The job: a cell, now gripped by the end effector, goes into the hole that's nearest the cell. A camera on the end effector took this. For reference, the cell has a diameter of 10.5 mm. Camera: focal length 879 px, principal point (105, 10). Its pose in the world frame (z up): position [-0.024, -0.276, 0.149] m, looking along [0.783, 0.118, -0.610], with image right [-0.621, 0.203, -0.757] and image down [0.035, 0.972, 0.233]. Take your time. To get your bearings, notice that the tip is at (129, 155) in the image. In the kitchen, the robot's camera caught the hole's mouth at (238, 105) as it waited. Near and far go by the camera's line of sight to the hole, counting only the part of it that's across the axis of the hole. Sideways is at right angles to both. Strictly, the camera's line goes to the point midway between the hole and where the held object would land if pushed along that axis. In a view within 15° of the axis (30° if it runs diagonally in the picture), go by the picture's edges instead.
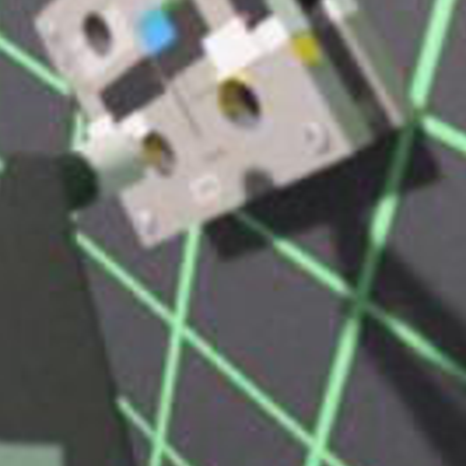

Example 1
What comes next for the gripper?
It's lined up and straight, so guide it straight in.
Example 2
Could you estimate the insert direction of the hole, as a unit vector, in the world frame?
[0.00, 0.00, -1.00]
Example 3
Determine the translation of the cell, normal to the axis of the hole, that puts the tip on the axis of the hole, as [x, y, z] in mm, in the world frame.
[0.1, -0.1, 0.0]
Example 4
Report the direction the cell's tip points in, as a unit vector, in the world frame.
[0.00, 0.00, -1.00]
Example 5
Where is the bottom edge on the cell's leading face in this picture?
(140, 180)
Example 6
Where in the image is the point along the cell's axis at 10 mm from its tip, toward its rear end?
(86, 174)
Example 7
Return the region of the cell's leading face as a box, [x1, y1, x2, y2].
[111, 128, 148, 181]
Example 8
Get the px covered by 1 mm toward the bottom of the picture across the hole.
5.0
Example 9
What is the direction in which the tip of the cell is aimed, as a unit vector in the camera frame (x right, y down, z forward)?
[0.76, -0.23, 0.61]
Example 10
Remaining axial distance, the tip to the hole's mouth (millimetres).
30.2 mm
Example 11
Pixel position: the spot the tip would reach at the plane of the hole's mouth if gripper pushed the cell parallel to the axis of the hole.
(239, 105)
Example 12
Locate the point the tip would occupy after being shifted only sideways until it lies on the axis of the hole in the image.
(128, 154)
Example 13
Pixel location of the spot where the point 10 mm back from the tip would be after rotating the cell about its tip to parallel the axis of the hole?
(86, 174)
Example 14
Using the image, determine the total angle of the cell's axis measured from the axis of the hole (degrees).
0 deg
